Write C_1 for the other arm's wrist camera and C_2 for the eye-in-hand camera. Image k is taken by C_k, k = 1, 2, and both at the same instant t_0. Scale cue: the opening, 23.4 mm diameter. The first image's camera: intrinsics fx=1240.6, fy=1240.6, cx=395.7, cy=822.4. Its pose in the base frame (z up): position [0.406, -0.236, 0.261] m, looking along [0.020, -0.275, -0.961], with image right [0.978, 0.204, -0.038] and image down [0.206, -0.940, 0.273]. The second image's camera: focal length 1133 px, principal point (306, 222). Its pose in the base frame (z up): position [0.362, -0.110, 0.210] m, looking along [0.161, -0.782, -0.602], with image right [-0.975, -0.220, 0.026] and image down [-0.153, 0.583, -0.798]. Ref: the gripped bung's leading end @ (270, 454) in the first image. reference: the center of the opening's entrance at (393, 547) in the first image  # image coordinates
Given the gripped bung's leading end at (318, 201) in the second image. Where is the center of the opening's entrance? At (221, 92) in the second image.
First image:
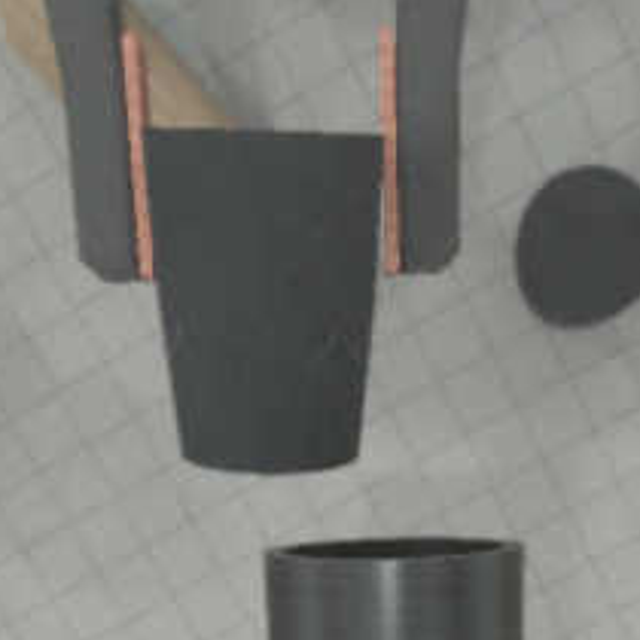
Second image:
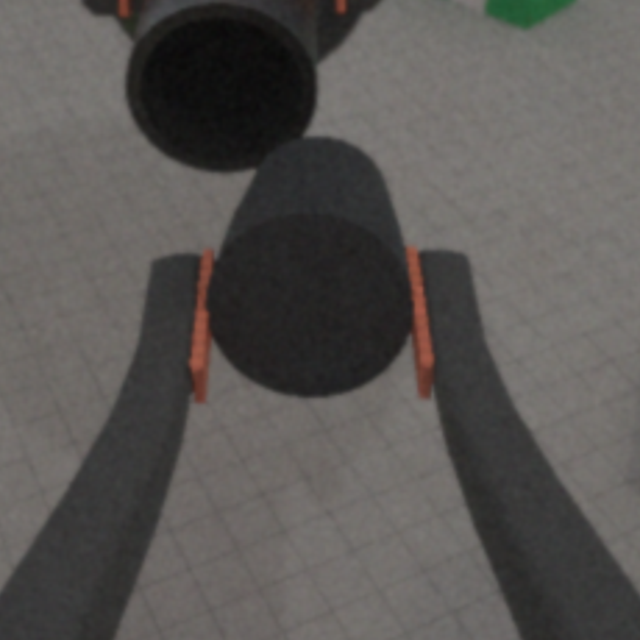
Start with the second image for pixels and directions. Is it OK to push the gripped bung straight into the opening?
No. Tilt the gripped bung's tail end 4° to the right and 11° away from the viewer, pivoting on its leading end. Shift the gripped bung 14 mm to the left and 12 mm toward the viewer. Then slide it straight in.
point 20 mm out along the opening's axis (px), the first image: (388, 345)
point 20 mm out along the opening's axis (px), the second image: (213, 167)
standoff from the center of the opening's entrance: 10 mm
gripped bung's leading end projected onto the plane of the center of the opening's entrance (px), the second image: (317, 165)
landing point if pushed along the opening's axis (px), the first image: (275, 541)
